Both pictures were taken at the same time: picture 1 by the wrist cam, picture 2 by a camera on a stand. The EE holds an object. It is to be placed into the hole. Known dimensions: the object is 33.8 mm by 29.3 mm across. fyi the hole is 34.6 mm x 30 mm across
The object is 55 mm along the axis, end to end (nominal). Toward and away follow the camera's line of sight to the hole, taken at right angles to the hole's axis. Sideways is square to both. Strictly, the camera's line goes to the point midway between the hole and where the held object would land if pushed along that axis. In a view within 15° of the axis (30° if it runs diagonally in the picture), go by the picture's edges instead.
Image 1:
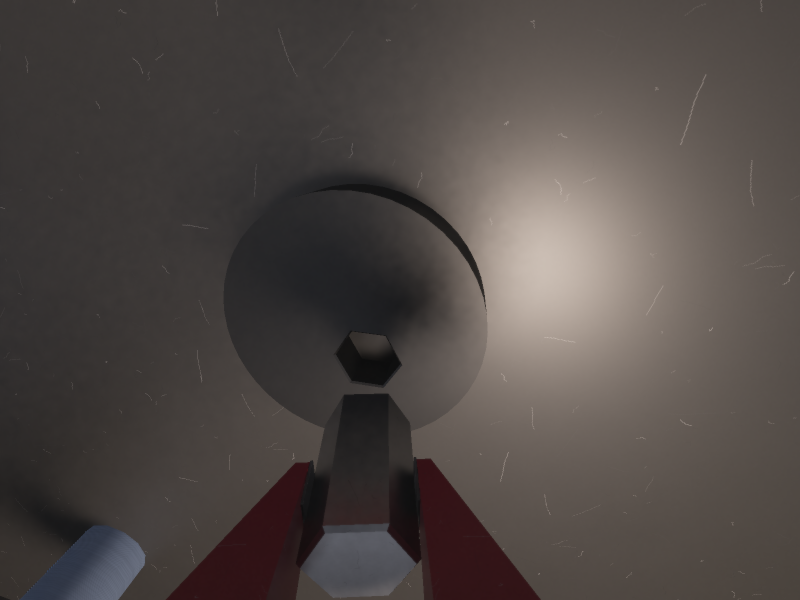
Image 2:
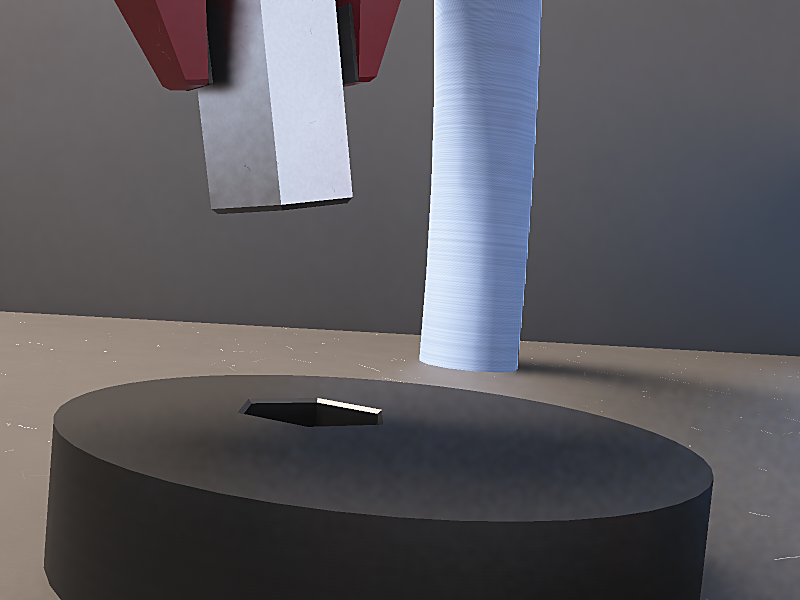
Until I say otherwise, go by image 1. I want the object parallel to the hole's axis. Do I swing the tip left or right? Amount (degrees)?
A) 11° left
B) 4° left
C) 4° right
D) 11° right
D

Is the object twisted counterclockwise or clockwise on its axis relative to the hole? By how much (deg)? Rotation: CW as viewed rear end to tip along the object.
counterclockwise, 4°

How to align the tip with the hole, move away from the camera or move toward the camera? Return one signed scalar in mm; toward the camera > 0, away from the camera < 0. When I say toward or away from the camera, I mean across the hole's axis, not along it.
-4.1
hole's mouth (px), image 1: (367, 360)
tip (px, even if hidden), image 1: (367, 421)
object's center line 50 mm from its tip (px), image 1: (359, 546)
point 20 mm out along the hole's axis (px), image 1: (356, 382)
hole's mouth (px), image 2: (313, 411)
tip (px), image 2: (284, 207)
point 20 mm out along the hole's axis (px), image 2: (320, 324)
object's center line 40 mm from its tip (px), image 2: (264, 16)
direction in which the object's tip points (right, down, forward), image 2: [0.08, 0.98, 0.16]
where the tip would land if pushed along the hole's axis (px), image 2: (267, 412)
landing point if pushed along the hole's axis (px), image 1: (389, 362)

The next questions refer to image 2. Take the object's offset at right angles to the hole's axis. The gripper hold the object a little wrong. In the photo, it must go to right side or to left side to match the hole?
Right side

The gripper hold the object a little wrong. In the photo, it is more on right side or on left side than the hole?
Left side
